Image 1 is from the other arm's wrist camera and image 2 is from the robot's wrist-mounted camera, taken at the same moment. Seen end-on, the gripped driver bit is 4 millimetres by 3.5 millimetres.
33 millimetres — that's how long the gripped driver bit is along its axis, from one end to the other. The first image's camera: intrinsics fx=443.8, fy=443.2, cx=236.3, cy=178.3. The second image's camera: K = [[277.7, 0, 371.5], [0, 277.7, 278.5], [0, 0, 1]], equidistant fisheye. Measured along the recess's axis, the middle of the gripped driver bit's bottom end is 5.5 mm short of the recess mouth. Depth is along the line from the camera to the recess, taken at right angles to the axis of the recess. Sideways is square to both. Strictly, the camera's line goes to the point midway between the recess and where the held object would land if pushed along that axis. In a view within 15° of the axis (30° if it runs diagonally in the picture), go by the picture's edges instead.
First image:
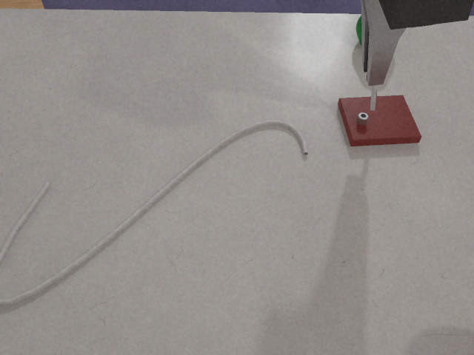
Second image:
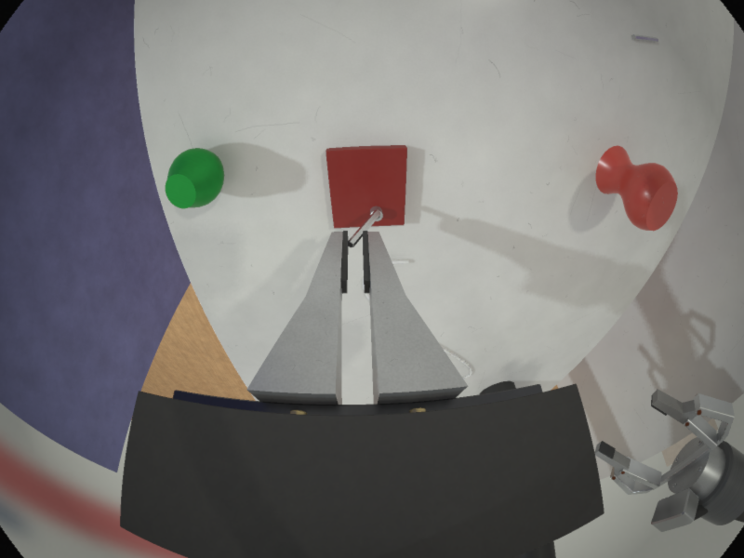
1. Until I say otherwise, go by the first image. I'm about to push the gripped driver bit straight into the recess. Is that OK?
Not yet. Tilt the gripped driver bit's rear end 13 degrees right and 24 degrees toward the camera, pivoting on its tip. Roll it 3 degrees counterclockwise, as seen from its rear end. Shift the gripped driver bit 5 mm left and 2 mm toward the camera. Then slide it straight in.
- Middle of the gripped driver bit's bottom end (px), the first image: (372, 110)
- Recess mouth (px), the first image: (363, 115)
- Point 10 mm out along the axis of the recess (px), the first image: (366, 105)
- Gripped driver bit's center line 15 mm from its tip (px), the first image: (374, 89)
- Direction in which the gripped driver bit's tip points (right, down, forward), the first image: [0.06, 0.90, 0.43]
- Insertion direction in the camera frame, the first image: [0.00, 0.61, 0.79]
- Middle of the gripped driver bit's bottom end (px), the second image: (377, 212)
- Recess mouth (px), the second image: (376, 216)
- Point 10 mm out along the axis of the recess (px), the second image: (377, 224)
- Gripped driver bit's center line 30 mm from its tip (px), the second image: (353, 241)
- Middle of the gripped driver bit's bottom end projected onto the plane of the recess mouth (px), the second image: (377, 207)
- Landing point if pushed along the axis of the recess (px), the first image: (371, 115)
